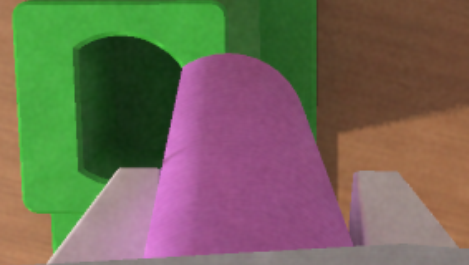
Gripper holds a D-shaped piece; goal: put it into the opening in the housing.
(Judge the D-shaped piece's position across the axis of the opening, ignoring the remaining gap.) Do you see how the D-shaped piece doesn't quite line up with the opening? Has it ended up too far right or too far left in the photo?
It's ended up too far right.
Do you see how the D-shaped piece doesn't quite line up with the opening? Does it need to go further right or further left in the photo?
It needs to go further left.
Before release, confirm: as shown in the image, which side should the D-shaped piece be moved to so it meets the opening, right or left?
Left
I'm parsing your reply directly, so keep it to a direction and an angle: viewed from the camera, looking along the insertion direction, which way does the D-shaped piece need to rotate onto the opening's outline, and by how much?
counterclockwise 2°
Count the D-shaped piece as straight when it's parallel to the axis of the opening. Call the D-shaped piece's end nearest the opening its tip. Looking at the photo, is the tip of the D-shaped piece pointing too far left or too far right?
It's pointing too far left.
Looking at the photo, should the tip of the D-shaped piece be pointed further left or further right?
It should be pointed further right.
